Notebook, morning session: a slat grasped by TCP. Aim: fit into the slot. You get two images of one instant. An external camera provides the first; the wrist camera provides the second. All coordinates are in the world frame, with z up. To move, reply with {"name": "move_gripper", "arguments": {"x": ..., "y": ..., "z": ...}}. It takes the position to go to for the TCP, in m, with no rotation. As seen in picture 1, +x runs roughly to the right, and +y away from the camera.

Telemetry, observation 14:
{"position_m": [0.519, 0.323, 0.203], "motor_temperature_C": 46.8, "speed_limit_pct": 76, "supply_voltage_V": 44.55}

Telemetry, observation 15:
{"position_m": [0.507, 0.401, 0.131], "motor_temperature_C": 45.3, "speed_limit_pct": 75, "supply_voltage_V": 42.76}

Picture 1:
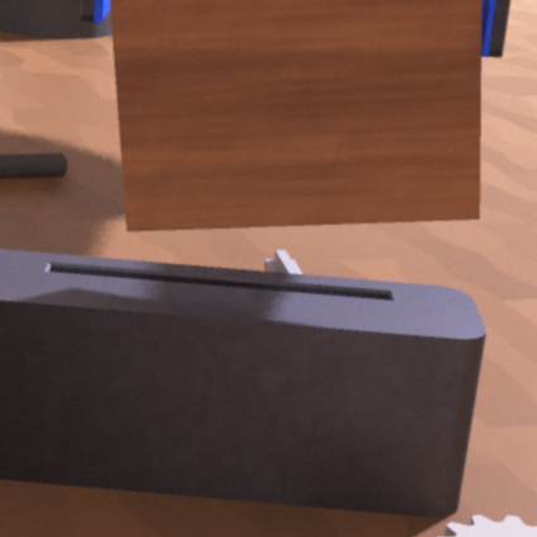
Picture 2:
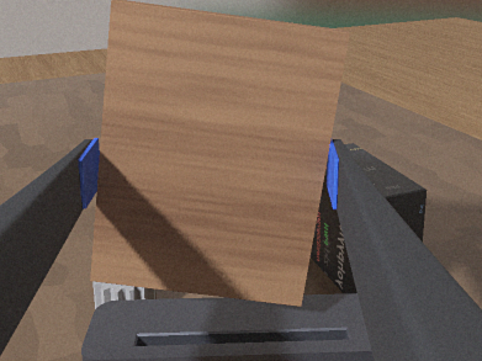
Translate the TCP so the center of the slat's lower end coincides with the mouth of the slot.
{"name": "move_gripper", "arguments": {"x": 0.492, "y": 0.405, "z": 0.116}}
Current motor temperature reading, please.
45.3 C
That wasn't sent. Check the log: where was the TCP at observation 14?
[0.519, 0.323, 0.203]
